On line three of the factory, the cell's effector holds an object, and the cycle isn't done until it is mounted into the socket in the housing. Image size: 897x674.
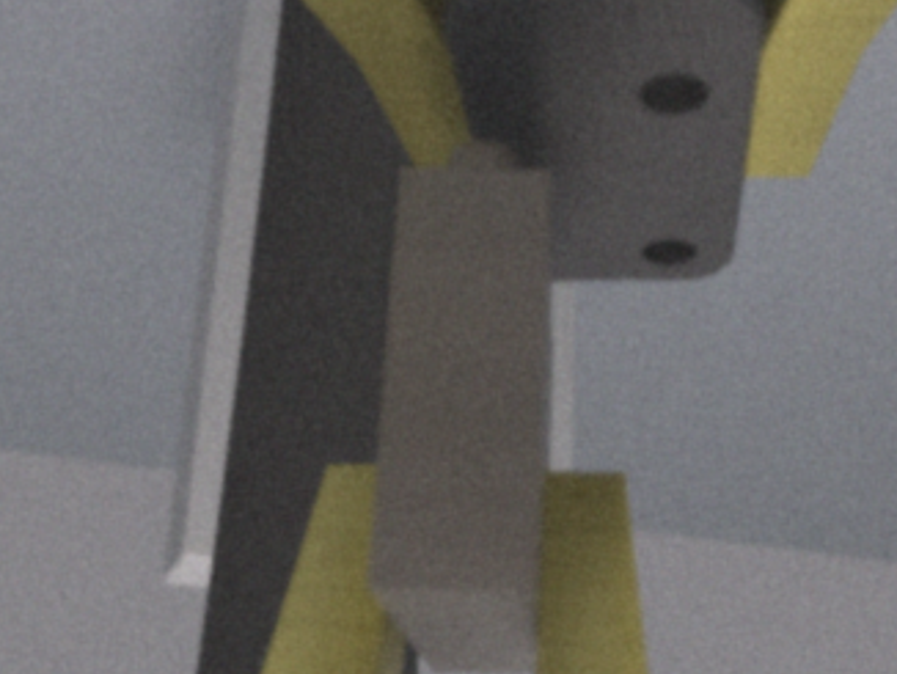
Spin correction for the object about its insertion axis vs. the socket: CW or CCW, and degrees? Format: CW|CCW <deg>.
CCW 4

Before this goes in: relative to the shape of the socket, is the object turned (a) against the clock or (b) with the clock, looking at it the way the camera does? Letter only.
b

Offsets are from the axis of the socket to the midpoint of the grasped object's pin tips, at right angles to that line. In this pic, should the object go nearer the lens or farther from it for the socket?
Nearer
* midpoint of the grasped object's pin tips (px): (493, 236)
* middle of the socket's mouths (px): (671, 183)
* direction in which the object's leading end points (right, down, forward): [0.02, -0.95, 0.31]
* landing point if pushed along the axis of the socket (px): (496, 185)
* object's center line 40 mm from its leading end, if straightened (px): (476, 572)
